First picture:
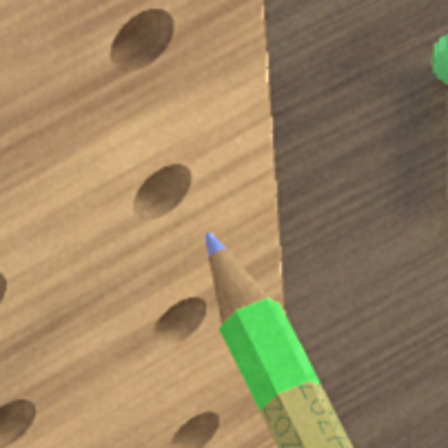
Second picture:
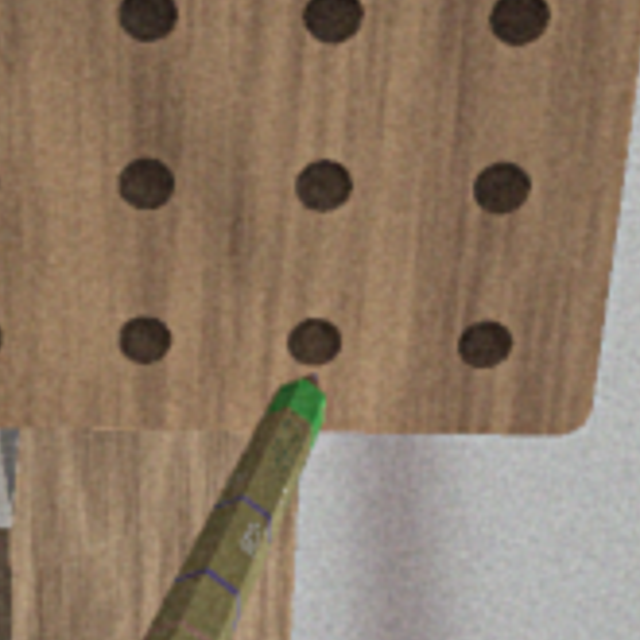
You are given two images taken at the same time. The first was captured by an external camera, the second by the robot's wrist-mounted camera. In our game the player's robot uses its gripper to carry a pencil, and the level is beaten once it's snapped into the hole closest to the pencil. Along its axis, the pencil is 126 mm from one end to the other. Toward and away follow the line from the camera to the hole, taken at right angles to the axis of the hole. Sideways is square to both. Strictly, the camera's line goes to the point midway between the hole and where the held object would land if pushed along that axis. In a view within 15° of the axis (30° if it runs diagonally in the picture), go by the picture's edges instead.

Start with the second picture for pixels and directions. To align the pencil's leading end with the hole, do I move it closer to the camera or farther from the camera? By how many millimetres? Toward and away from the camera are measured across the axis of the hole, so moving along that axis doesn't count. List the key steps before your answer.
The second picture: leading end at (314, 375), hole at (314, 342)
The first picture: leading end at (207, 234), hole at (162, 192)
Let g be the gap along the axis, d the offset away from the second picture's camera, and s the offset to the right in the second picture
s ≈ -1.2 mm
In the second picture it looks 5.3 mm out along the axis: 0.51 g + 0.86 d = 5.3
In the first picture it looks 8.1 mm out along the axis: 0.82 g + 0.08 d - 0.57 s = 8.1
Solving: g = 9.0 mm, d = 0.8 mm
=> closer, 0.8 mm
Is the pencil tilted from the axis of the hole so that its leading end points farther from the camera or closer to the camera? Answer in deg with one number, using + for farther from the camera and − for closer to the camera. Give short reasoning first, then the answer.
Leading end at (314, 375)
50 mm back along its center line: (250, 508)
If it were straight, that would be at (355, 573)
The difference has a component of 70.4 px closer to the camera
At about 6.3 px/mm, that's 70.4 / 6.3 = 11.2 mm
Its rear end leans asin(11.2 / 50) = 13° that way, so its leading end points farther from the camera
=> +13
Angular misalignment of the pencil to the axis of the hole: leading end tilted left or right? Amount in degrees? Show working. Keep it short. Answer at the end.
Leading end at (314, 375)
50 mm back along its center line: (250, 508)
If it were straight, that would be at (355, 573)
The difference has a component of 88.5 px left
At about 7.57 px/mm, that's 88.5 / 7.57 = 11.7 mm
Its rear end leans asin(11.7 / 50) = 14° that way, so its leading end points right
=> right, 14 deg
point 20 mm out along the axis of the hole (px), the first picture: (248, 286)
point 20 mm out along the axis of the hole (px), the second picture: (328, 406)
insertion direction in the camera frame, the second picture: [0.02, -0.34, 0.94]
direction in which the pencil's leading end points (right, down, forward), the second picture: [0.30, -0.17, 0.94]
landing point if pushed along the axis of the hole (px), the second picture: (308, 348)
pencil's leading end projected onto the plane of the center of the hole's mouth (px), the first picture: (169, 193)
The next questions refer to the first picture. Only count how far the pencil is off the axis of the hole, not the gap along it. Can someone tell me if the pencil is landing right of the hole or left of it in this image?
It's landing right of it.
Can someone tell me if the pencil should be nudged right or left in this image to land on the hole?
It should be nudged left.
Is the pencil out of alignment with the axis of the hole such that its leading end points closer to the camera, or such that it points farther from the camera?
closer
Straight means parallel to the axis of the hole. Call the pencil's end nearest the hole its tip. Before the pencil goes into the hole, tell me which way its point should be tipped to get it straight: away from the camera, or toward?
Away
